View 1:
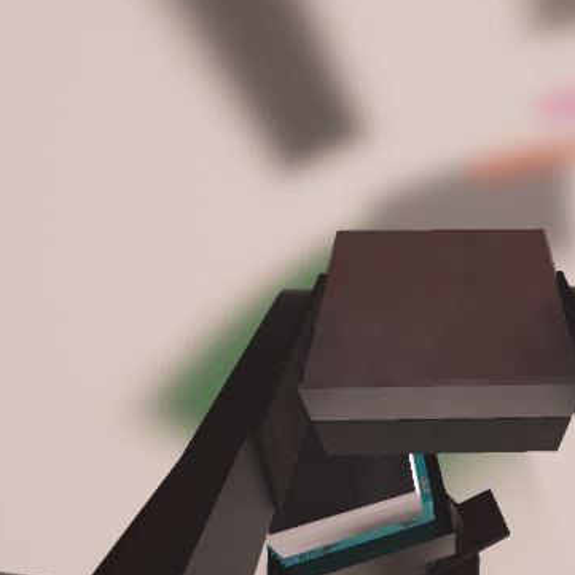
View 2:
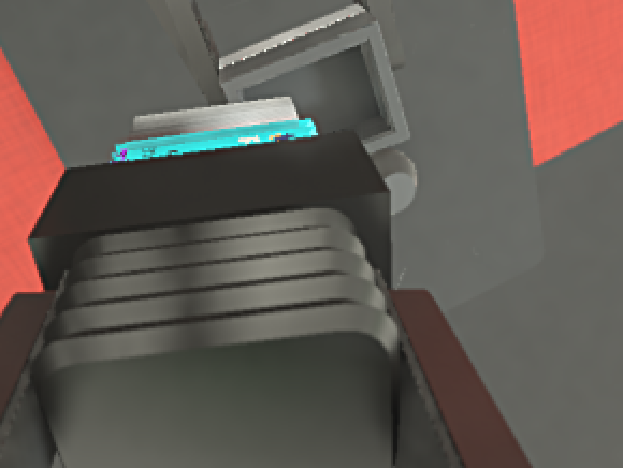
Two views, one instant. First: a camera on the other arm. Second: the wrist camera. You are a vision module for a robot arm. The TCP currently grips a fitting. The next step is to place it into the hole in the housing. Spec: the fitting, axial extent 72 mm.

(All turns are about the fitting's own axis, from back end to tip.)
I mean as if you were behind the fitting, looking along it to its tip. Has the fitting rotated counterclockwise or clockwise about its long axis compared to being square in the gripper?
counterclockwise

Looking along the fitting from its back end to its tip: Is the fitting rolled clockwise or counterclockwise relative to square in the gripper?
counterclockwise
